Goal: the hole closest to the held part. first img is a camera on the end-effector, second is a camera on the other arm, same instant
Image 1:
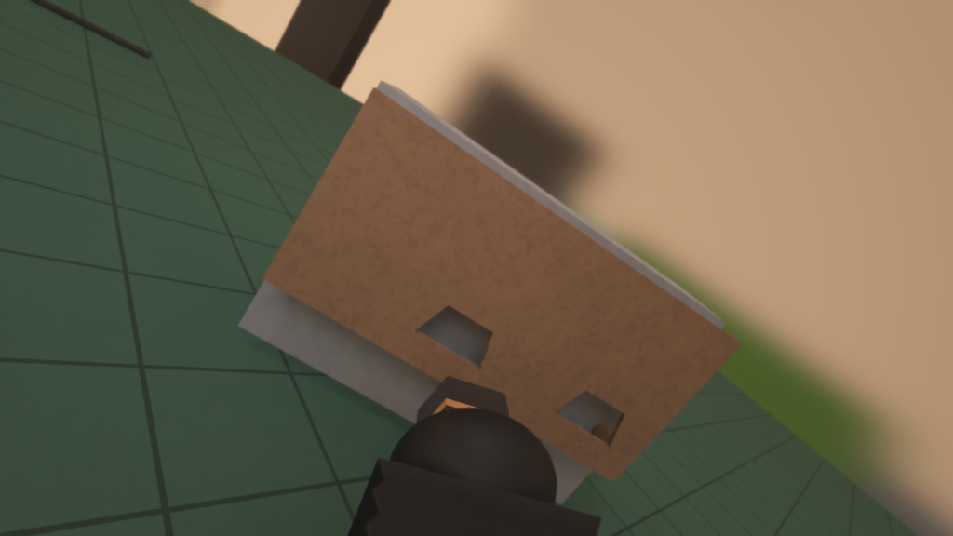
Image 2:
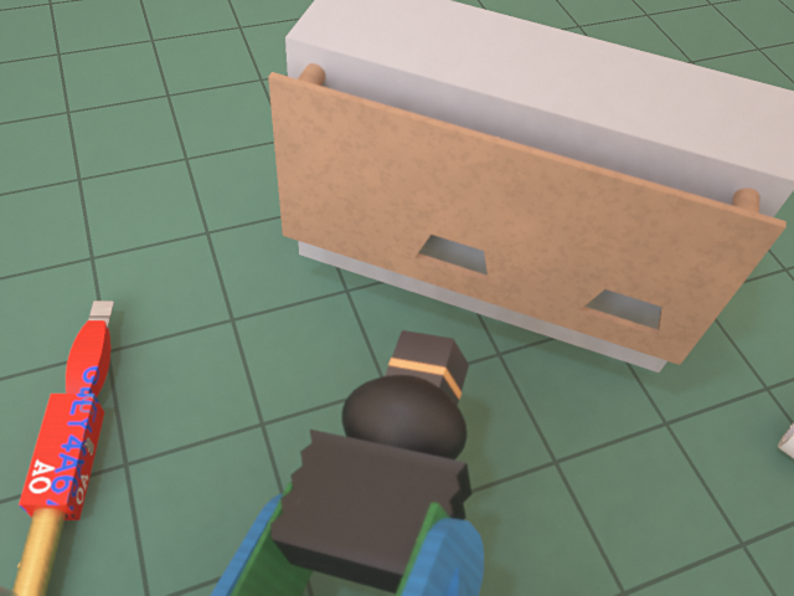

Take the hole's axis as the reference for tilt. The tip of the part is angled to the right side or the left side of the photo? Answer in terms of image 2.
It is angled to the left side.

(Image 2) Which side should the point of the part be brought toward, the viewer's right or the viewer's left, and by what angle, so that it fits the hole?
The viewer's right, 2°

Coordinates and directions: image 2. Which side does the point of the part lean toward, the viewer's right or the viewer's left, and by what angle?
The viewer's left, 2°

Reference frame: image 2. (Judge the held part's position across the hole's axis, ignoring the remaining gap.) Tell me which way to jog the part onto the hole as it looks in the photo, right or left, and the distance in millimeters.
Left, 2.5 millimeters

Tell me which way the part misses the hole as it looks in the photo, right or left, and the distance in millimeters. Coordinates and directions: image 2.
Right, 2.5 millimeters

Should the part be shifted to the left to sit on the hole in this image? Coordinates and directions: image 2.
Yes

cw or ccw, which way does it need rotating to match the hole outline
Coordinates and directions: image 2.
cw
